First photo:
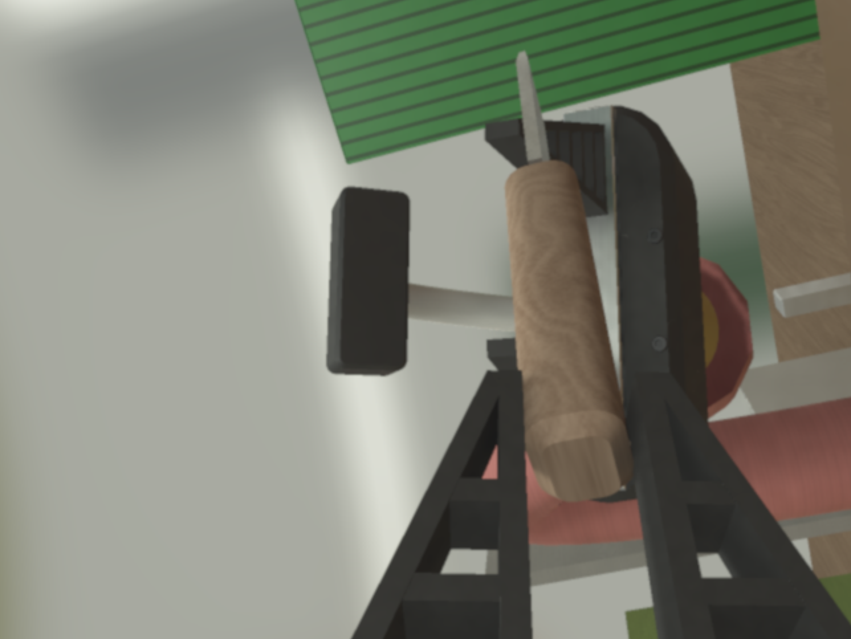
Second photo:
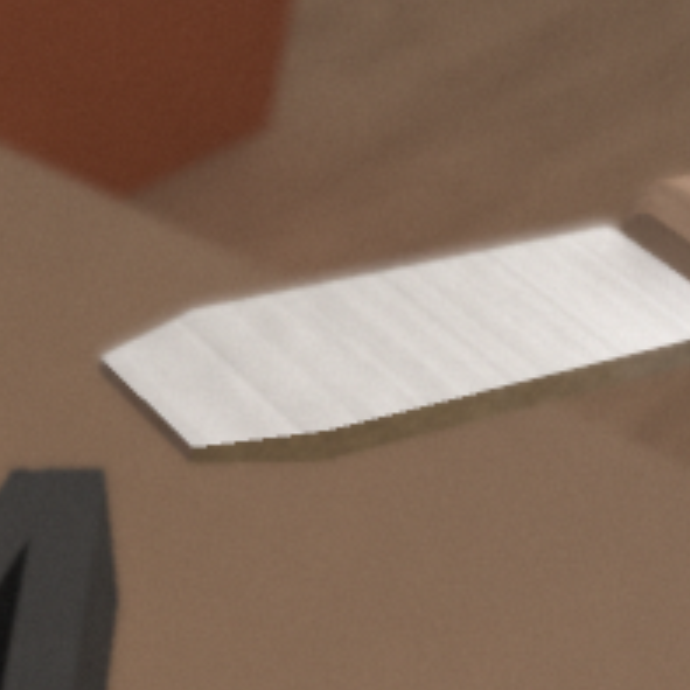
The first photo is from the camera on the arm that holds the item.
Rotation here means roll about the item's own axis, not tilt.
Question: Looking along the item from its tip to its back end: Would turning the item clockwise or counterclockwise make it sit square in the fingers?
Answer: counterclockwise
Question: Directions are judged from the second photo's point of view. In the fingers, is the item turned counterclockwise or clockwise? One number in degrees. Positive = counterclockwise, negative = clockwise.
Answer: -16
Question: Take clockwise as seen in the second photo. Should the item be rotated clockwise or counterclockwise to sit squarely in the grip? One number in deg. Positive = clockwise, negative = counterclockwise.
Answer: -16
